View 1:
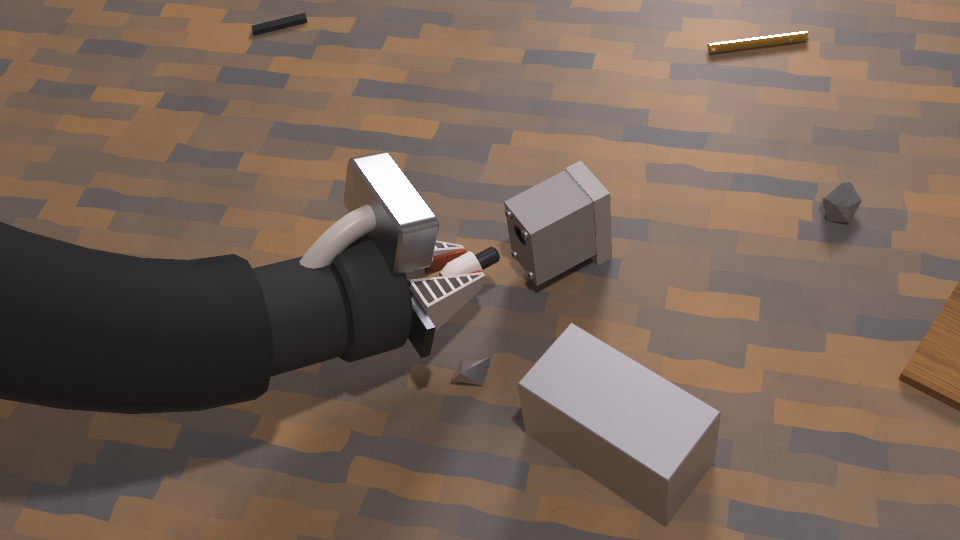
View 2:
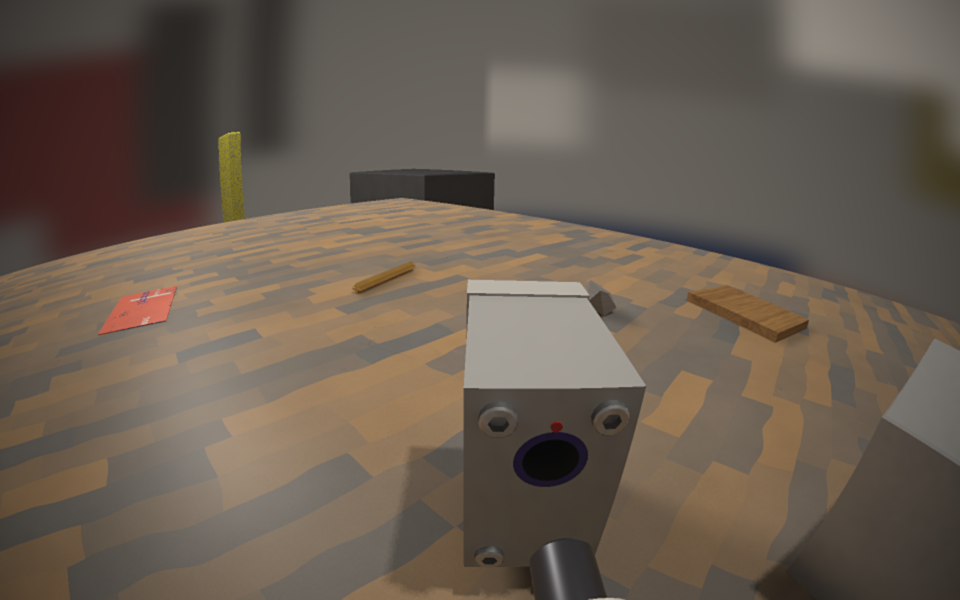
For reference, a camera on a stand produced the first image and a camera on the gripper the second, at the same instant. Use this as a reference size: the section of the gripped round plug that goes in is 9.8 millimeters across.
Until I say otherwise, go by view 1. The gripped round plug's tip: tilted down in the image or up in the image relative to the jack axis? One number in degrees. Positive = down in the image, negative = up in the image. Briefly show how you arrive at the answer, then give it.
Tip at (496, 252)
20 mm back along its center line: (467, 268)
If it were straight, that would be at (466, 268)
The difference has a component of 0.3 px down in the image
At about 1.75 px/mm, that's 0.3 / 1.75 = 0.2 mm
Its back end leans asin(0.2 / 20) = 1° that way, so its tip points up in the image
Final answer: -1

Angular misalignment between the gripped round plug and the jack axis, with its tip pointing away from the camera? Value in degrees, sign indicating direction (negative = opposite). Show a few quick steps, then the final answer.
If it were straight, the gripped round plug would be seen about 76° from end-on
It's seen about 74° from end-on
Its back end leans 76 - 74 = 2° towards the camera, so its tip points away from the camera
Final answer: 2

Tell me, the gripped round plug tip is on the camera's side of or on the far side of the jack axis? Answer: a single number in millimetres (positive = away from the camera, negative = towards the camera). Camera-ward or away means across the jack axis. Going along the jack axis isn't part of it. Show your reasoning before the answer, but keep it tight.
View 1: tip at (496, 252), jack at (519, 235)
View 2: tip at (560, 551), jack at (550, 461)
Let g be the gap along the axis, d the offset away from view 1's camera, and s the offset downward in view 1
s ≈ 2.8 mm
In view 1 it looks 16.6 mm out along the axis: 0.97 g + 0.26 d = 16.6
In view 2 it looks -1.4 mm across the axis (right is positive): -0.78 d + 0.63 s = -1.4
Solving: g = 16.0 mm, d = 4.1 mm
Final answer: 4.1
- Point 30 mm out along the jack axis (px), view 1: (474, 258)
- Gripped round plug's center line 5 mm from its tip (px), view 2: (565, 576)
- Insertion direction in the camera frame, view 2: [0.00, -0.33, 0.94]
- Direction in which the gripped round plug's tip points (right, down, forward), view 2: [-0.03, -0.31, 0.95]
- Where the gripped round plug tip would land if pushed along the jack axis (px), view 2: (547, 480)
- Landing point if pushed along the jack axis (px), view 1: (520, 240)
